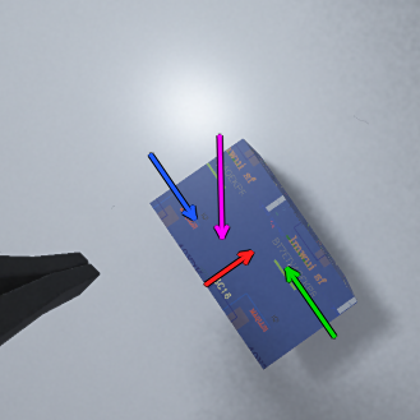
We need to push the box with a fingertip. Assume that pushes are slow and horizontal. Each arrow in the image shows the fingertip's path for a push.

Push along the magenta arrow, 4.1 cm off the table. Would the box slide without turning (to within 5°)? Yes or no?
No
